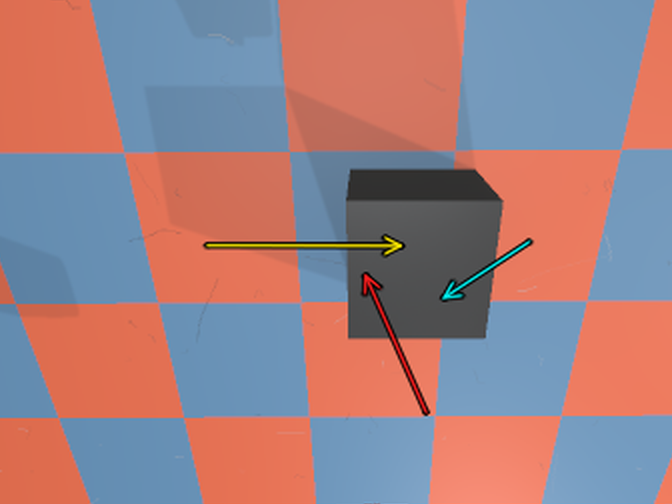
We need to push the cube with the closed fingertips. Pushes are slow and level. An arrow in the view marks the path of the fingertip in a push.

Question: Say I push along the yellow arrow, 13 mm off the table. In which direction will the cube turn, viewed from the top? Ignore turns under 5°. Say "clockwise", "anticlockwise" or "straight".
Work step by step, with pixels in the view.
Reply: The push goes from (206, 245) to (400, 245).
In the view, it goes mostly right.
The center of mass is at (414, 250). Projected to the push's height, it's at (413, 245).
The push's line passes through the center of mass.
Pushing right, through the center of mass, slides it with almost no turn.
Answer: straight
